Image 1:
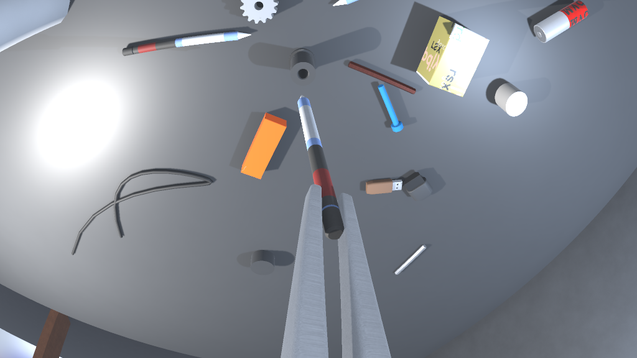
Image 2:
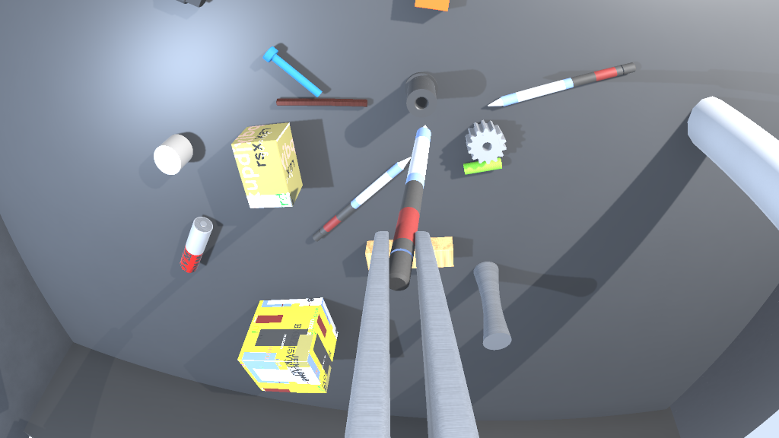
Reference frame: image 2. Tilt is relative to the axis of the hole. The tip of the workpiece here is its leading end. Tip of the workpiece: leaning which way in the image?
Right
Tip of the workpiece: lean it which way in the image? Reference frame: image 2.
Left
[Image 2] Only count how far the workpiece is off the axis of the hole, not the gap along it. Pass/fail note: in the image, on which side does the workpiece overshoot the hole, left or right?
Right
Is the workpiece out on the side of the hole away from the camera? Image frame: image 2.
No
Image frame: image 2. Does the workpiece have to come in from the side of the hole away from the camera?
No
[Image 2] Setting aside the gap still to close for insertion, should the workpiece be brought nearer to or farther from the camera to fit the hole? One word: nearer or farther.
farther
